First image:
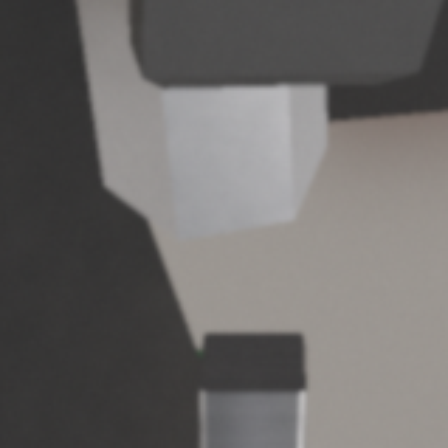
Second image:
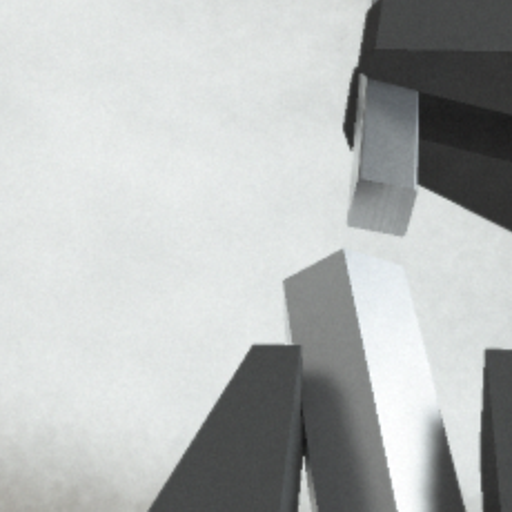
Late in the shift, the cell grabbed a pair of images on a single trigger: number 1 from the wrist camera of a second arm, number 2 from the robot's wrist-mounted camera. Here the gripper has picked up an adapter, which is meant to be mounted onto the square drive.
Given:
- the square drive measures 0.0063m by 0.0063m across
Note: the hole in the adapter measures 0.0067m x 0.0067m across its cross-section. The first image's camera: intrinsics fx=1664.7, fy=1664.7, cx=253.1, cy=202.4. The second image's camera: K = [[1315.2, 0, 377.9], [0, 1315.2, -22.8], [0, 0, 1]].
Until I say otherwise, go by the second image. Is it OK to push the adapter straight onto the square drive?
No. Tilt the adapter's rear end 12.1 degrees left and 4.9 degrees to the near side, pivoting on its leading end. Roll it 11.7 degrees clockwise, as seen from its rear end. Shift the adapter 3.2 mm right and 1.7 mm to the near side. Then push it straight on.
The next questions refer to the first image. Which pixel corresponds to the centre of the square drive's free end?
(253, 361)
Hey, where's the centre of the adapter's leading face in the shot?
(217, 169)
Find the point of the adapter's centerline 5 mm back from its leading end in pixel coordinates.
(211, 102)
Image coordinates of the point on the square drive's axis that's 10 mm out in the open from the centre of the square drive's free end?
(253, 219)
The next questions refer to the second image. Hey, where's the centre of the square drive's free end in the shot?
(381, 208)
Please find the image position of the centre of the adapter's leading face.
(343, 295)
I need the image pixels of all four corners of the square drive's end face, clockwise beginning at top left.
(357, 178), (418, 189), (404, 237), (345, 226)
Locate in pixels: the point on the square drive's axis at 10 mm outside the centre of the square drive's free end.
(378, 272)
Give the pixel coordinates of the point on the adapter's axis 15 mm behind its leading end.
(368, 423)
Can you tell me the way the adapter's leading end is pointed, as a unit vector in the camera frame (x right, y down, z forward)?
[-0.17, -0.54, 0.82]
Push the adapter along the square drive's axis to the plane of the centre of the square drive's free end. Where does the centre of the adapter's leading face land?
(349, 218)
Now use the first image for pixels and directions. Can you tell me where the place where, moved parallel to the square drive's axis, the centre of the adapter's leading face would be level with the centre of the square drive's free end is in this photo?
(219, 334)
